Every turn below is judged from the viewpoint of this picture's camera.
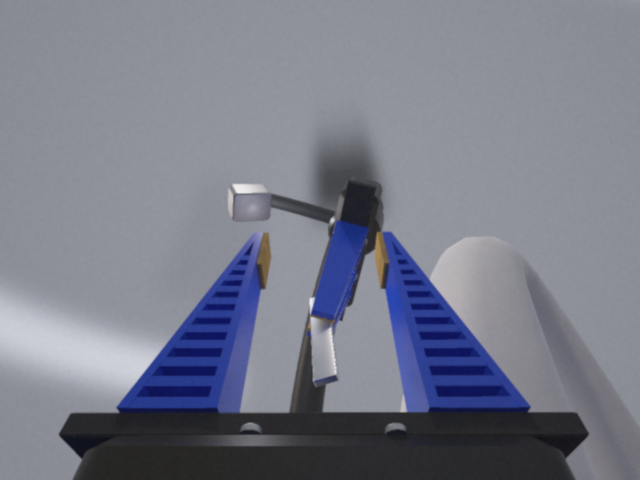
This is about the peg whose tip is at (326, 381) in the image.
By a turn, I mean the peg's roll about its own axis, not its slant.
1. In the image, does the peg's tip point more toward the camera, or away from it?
Toward
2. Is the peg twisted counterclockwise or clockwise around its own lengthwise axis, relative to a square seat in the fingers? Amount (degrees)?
27° counterclockwise
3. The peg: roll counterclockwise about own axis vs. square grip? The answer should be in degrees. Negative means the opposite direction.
27
